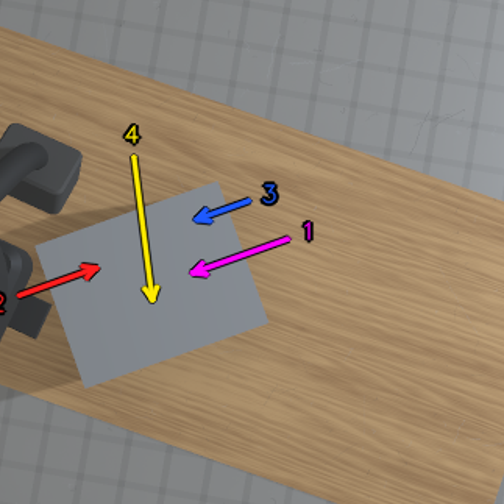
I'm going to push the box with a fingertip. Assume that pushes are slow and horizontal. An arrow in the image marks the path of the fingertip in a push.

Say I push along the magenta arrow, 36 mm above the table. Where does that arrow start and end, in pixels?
From [288, 238] to [192, 272]

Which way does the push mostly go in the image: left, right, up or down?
left

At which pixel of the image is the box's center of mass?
[151, 284]

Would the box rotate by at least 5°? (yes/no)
no
